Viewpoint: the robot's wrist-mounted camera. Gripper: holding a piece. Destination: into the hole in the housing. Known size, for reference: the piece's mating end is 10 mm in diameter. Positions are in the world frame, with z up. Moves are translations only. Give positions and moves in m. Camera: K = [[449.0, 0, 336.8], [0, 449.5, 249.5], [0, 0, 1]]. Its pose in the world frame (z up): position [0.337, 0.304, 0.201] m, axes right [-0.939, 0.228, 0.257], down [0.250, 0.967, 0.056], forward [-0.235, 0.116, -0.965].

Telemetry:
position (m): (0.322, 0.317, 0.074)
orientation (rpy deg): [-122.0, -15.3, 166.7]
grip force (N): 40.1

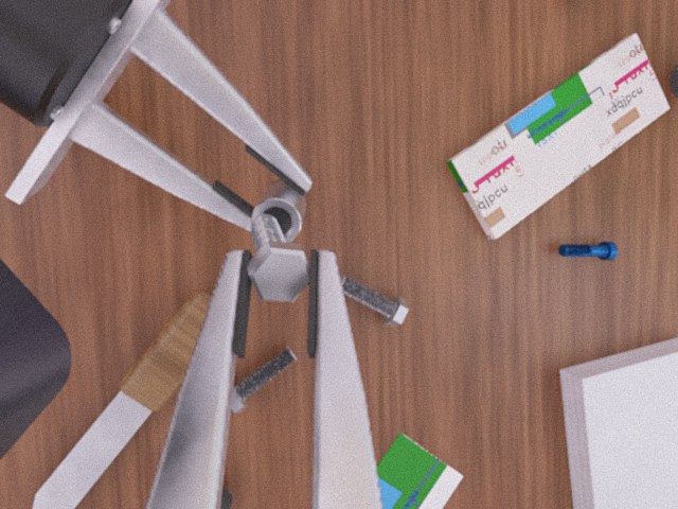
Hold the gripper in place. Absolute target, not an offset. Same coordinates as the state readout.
(0.322, 0.317, 0.074)
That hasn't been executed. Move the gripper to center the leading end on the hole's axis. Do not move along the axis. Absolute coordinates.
(0.319, 0.318, 0.075)
